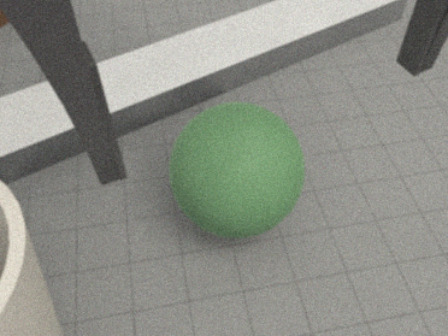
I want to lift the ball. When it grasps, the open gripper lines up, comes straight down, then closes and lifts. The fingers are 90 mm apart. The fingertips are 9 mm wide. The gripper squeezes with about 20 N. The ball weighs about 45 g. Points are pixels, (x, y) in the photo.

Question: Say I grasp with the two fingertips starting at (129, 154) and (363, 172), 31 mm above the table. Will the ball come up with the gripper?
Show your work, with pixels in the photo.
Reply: Way in: clear.
The fingers overlap it by 22 mm from their tips.
Width at the pads: 50 mm
Once gripped, the pads press on it about 10° from head-on.
Weight: about 45 g
Center of mass: (236, 170), 1 mm horizontally from the middle of where it's gripped
The pads can hold that.
Answer: Yes.
